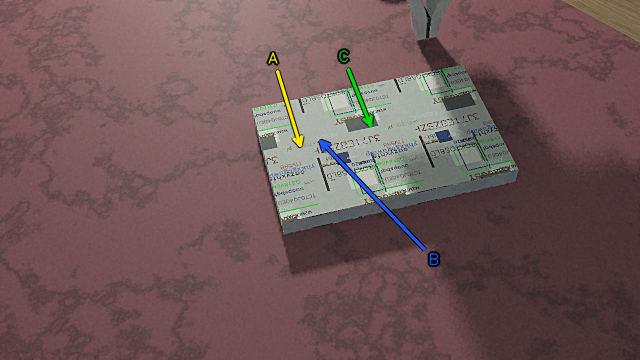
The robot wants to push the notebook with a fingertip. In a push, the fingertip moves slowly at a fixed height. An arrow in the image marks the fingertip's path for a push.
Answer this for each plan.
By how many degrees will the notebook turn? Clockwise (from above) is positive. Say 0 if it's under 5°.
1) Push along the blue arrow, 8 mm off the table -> 35
